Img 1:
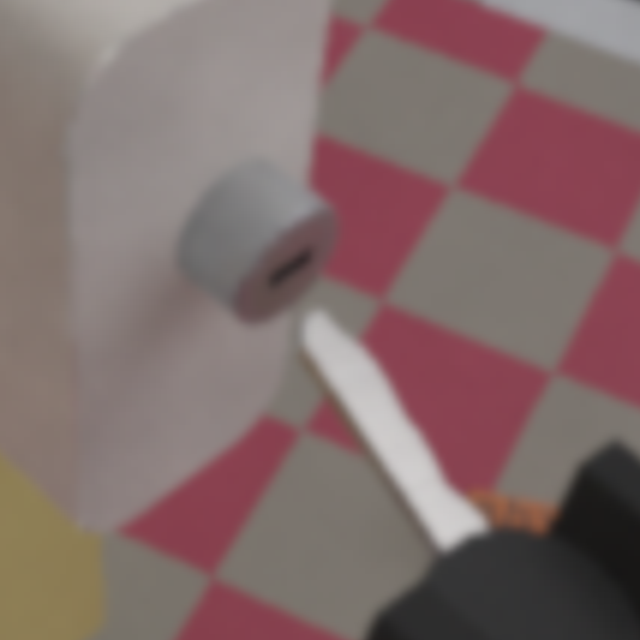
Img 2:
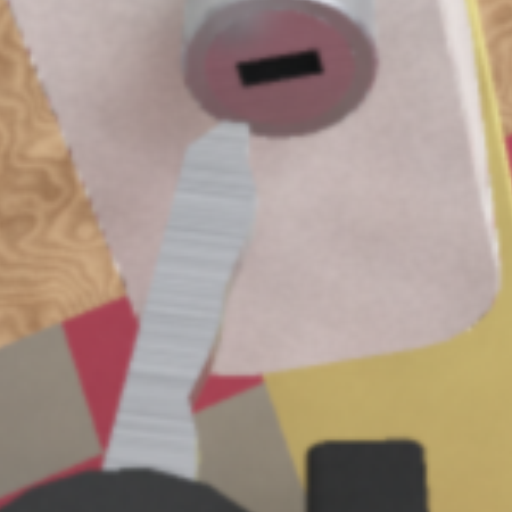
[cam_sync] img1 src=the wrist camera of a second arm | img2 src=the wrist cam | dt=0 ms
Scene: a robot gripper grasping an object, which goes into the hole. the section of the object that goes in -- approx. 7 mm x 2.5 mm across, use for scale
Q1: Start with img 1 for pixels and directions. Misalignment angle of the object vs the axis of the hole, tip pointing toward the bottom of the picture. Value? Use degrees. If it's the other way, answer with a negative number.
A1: -15
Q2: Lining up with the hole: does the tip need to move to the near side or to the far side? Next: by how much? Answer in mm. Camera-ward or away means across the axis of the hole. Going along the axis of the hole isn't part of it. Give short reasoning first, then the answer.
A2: Img 1: tip at (310,320), hole at (290,268)
Img 2: tip at (236,131), hole at (279,68)
Let g be the gap along the axis, d the offset away from img 1's camera, and s the offset downward in img 1
s ≈ 3.2 mm
In img 1 it looks 5.6 mm out along the axis: 0.9 g + 0.43 d = 5.6
In img 2 it looks -3.5 mm across the axis (right is positive): 0.74 d - 0.67 s = -3.5
Solving: g = 7.1 mm, d = -1.8 mm
Final answer: far side, 1.8 mm
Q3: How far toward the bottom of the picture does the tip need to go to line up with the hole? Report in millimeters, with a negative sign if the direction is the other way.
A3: -3.2
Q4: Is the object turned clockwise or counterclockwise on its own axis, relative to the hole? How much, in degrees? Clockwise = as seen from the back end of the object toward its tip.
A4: clockwise, 12 degrees
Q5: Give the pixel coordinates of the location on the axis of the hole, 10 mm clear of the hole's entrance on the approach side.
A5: (351,317)
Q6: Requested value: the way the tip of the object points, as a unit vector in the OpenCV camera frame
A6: [-0.52, -0.79, 0.33]
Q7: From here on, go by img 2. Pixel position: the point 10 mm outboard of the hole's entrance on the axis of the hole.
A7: (278,145)
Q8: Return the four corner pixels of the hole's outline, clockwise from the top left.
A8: (234,62), (317,48), (324,73), (242,87)
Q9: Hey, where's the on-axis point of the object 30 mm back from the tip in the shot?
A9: (157,461)
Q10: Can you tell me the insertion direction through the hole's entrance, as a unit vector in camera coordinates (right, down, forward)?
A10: [-0.07, -0.61, 0.79]
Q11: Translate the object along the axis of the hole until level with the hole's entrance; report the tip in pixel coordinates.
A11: (239,77)
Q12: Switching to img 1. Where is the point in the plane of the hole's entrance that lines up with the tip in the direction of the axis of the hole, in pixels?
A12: (267,285)
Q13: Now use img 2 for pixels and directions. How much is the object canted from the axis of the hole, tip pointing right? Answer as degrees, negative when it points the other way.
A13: +9
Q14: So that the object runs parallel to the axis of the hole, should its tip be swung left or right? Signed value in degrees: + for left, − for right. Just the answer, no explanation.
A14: +9
